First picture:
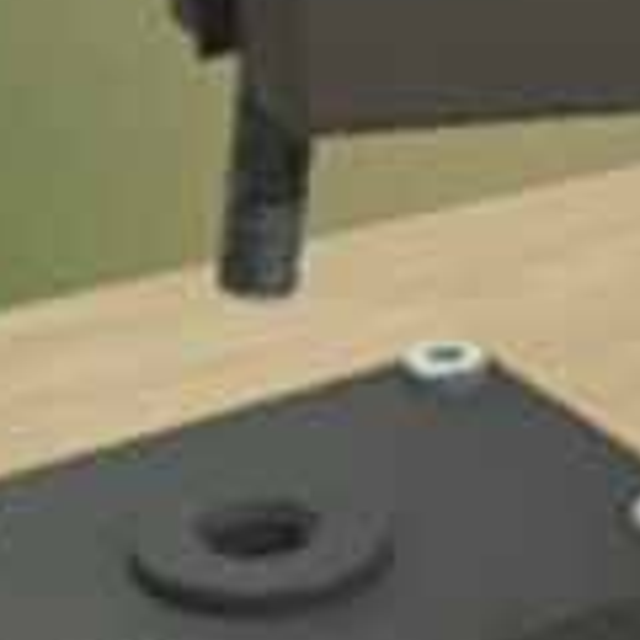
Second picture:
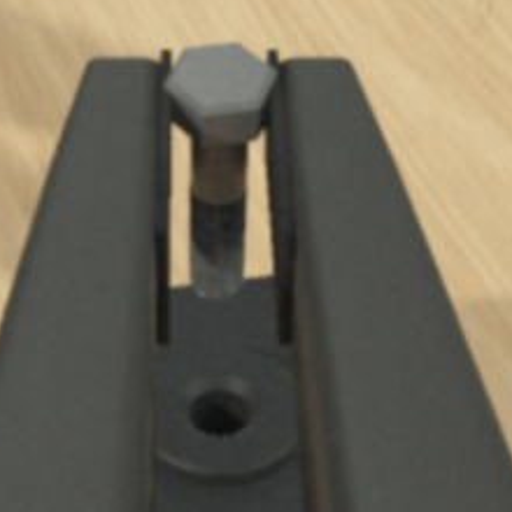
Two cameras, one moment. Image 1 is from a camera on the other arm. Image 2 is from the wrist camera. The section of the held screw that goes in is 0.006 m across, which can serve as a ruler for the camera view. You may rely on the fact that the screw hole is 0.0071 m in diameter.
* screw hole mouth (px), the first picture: (258, 527)
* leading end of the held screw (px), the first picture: (255, 287)
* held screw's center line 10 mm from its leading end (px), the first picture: (270, 148)
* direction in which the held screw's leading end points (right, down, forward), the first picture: [-0.10, 0.89, 0.44]
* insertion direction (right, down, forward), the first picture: [0.06, 0.87, 0.49]
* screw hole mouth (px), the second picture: (219, 405)
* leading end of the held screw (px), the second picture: (216, 277)
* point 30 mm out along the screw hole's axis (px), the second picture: (222, 186)
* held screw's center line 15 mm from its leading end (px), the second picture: (218, 178)
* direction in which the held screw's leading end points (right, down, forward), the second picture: [0.00, 0.80, 0.60]
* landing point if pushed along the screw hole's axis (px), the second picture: (215, 410)
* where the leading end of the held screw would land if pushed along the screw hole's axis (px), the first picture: (271, 528)
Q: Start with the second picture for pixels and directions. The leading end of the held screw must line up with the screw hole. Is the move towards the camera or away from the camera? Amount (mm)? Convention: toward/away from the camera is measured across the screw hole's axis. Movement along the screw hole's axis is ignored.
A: 0.8 mm away
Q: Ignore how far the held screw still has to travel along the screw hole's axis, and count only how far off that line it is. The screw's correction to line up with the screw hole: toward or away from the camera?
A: Away
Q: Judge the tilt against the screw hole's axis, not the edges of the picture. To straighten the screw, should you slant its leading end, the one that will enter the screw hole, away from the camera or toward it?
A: toward
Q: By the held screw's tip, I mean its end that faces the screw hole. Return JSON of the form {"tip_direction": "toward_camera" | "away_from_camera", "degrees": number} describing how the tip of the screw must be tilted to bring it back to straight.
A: {"tip_direction": "toward_camera", "degrees": 9.8}
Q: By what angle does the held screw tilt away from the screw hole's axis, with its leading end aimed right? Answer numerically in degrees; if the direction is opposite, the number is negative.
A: -0.4
